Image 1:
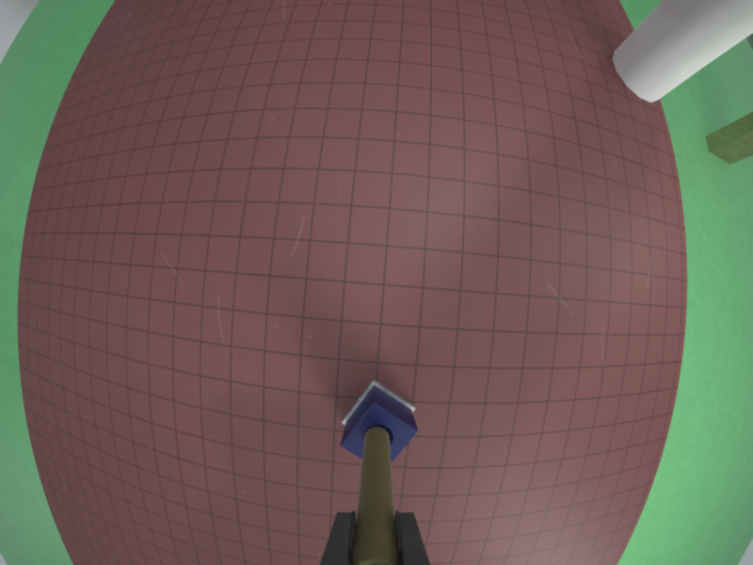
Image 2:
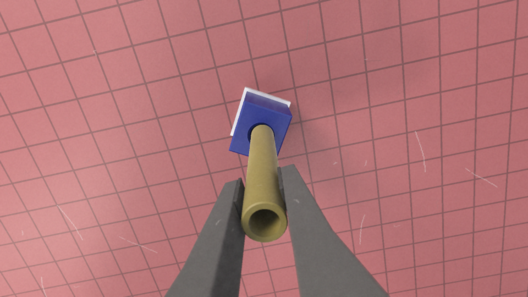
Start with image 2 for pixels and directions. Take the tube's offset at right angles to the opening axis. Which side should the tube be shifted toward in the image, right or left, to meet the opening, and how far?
Left, 1 mm
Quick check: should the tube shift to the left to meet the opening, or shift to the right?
It should shift to the left.
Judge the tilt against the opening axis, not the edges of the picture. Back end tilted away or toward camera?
toward
